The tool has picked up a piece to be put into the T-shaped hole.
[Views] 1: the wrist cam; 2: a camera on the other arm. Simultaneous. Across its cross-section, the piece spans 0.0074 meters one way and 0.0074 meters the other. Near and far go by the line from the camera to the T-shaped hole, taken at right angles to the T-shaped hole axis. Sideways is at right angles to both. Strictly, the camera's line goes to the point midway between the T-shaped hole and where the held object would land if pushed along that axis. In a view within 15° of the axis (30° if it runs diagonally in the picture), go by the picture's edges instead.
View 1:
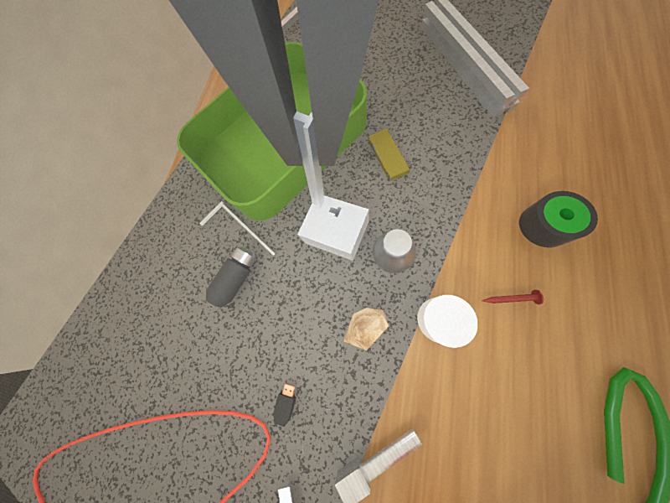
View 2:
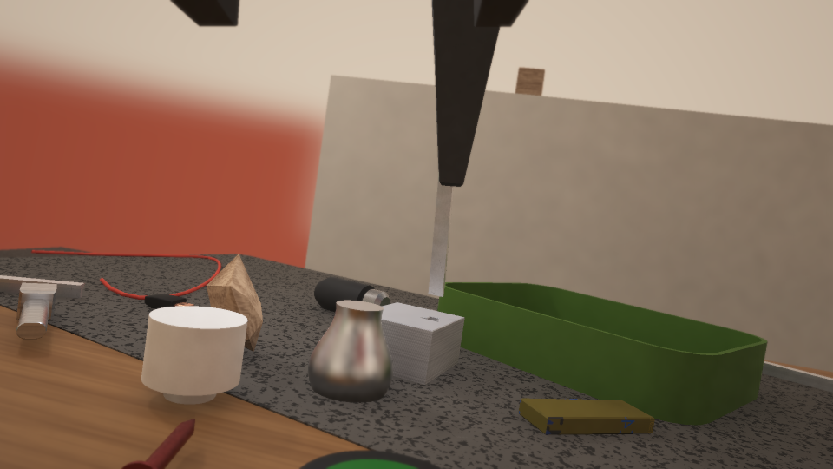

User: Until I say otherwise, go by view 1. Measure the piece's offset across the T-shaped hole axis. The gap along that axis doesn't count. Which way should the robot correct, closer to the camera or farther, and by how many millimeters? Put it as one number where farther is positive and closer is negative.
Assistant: -5.4 mm

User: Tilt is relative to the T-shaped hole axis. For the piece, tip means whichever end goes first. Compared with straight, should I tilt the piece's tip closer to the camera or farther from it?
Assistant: Closer to the camera.

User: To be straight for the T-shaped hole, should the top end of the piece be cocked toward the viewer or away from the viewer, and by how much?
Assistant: Away from the viewer, 6°

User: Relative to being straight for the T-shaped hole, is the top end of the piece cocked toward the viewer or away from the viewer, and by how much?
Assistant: Toward the viewer, 6°

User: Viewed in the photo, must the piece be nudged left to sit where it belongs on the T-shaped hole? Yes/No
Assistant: No

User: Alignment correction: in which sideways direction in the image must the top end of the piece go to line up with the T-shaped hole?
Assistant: Left
